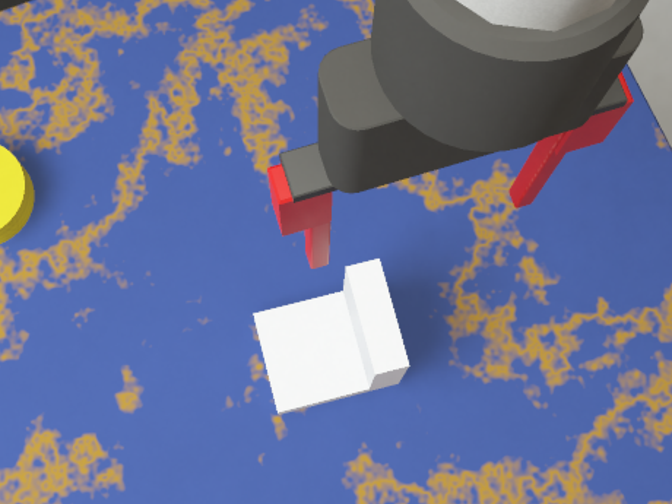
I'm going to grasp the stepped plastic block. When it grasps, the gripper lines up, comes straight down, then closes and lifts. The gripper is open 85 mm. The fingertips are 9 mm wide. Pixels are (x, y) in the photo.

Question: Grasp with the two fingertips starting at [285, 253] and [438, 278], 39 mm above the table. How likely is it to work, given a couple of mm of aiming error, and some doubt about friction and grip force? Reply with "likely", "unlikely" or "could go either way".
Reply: unlikely
